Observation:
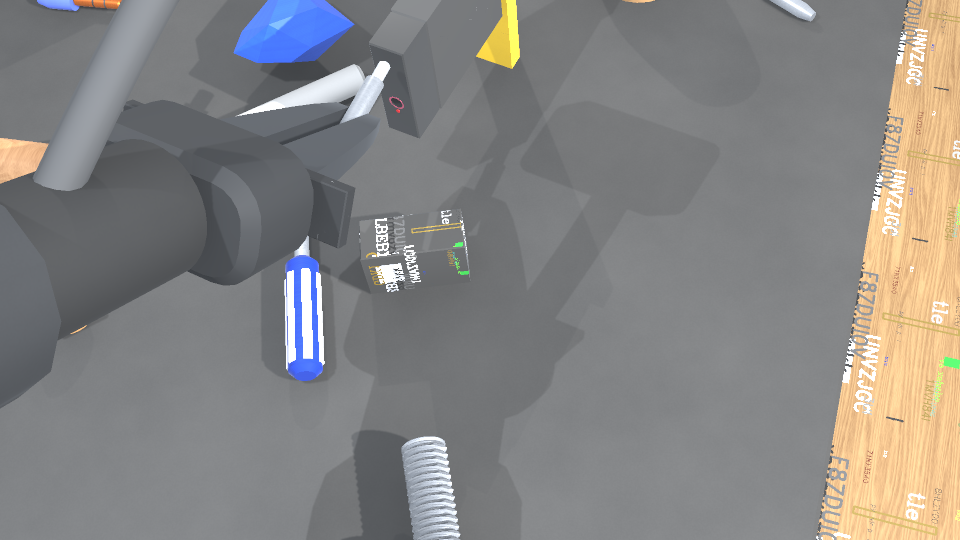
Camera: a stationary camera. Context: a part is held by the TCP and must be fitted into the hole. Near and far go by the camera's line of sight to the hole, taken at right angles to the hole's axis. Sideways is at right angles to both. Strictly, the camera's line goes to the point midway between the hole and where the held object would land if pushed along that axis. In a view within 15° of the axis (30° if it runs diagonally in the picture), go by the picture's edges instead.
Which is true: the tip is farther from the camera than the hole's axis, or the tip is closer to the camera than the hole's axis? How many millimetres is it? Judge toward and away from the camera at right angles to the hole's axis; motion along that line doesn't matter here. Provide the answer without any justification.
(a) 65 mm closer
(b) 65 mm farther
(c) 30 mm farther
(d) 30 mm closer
d

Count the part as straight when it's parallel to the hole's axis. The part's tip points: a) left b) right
a

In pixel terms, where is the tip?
(385, 63)

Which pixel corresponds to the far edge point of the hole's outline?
(394, 105)

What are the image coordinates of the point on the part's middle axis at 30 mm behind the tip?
(356, 114)

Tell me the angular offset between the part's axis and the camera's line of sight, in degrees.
56°

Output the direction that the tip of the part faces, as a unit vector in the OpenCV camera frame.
[0.38, -0.81, 0.45]

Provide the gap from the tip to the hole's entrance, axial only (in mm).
5 mm

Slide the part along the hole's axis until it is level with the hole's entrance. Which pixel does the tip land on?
(390, 56)

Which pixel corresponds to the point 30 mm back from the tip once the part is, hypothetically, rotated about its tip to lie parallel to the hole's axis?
(350, 112)
